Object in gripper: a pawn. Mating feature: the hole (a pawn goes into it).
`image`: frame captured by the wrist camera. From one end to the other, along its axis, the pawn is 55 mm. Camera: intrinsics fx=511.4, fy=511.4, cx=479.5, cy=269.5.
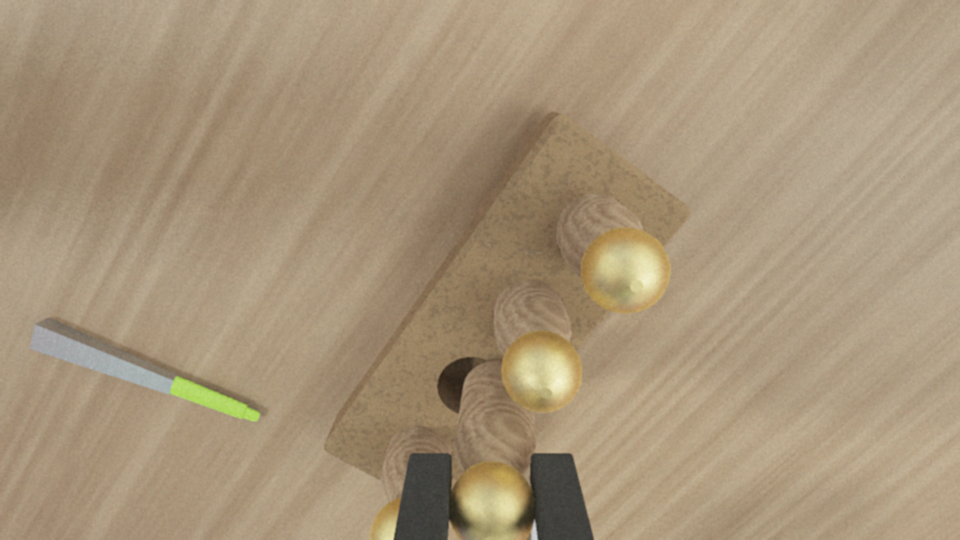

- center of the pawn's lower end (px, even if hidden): [497, 390]
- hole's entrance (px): [471, 387]
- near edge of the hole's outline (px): [470, 356]
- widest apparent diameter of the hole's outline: 68 px
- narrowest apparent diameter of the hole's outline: 59 px
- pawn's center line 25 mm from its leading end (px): [494, 444]
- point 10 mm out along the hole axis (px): [470, 407]
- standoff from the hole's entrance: 2 mm
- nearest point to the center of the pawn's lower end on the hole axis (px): [471, 390]
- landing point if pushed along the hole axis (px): [497, 387]
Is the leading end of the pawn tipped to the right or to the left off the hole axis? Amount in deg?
3° right
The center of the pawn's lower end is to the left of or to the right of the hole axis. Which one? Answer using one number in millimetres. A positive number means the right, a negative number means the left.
8
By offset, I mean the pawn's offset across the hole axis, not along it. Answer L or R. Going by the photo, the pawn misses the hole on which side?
R
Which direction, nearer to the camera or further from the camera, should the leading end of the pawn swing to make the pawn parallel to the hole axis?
nearer
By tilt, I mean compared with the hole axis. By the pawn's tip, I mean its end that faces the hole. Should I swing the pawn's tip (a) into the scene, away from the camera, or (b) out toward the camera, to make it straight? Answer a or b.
b
